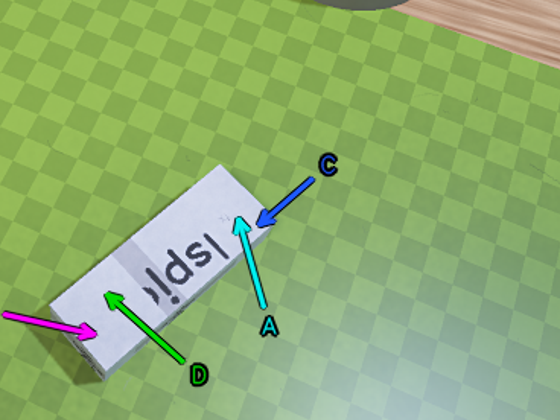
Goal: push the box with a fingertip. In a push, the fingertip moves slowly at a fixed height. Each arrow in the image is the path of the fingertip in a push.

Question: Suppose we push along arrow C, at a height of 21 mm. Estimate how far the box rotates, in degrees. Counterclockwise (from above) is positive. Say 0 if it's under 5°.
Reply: 0
